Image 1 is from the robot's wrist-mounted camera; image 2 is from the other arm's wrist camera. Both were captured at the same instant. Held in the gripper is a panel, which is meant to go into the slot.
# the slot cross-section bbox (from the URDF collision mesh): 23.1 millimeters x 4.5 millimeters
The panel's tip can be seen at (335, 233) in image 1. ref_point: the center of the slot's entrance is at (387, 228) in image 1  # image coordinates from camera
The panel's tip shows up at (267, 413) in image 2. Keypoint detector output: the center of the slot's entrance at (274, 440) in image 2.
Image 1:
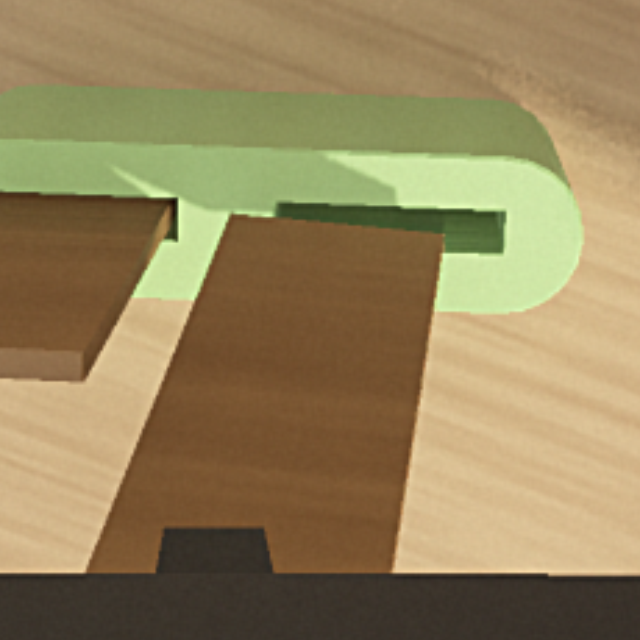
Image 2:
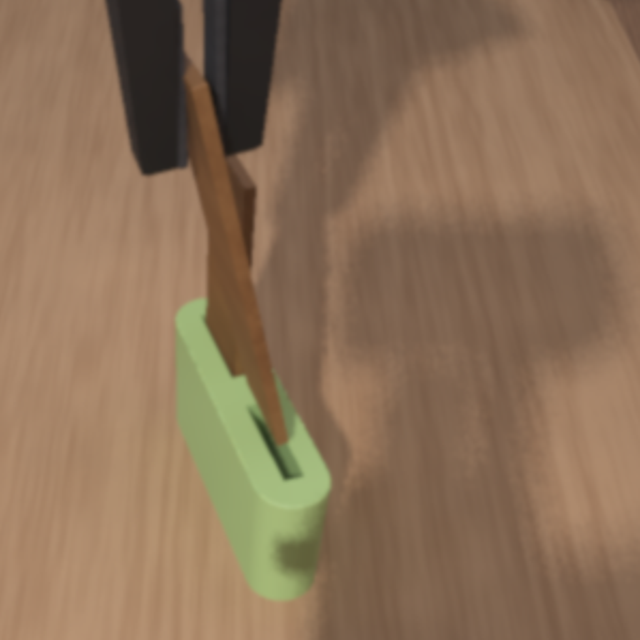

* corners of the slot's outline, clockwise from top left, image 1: (272, 201), (506, 210), (503, 254), (271, 245)
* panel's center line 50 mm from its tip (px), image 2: (215, 199)
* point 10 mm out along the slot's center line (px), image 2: (278, 404)
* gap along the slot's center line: 3 mm
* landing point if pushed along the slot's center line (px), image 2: (266, 424)
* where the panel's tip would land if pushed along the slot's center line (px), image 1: (337, 225)

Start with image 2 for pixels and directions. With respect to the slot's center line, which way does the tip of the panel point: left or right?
right

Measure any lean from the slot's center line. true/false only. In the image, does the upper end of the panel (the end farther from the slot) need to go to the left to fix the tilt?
false

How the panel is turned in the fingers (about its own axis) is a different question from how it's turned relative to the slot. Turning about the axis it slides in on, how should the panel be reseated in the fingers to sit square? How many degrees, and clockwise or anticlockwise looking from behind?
2 degrees anticlockwise

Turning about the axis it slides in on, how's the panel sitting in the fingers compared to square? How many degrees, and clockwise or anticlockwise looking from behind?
2 degrees clockwise

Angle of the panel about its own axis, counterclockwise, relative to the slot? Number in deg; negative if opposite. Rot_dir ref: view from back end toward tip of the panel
-2

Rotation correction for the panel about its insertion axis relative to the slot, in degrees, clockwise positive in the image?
-2

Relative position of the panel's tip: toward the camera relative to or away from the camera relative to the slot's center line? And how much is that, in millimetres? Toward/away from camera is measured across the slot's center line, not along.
away, 5 mm

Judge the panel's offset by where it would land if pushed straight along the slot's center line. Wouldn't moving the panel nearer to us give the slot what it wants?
Yes

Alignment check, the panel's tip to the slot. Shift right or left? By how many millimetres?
right, 2 mm

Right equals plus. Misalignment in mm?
-2 mm

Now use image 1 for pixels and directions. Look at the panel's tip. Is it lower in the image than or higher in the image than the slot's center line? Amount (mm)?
0 mm
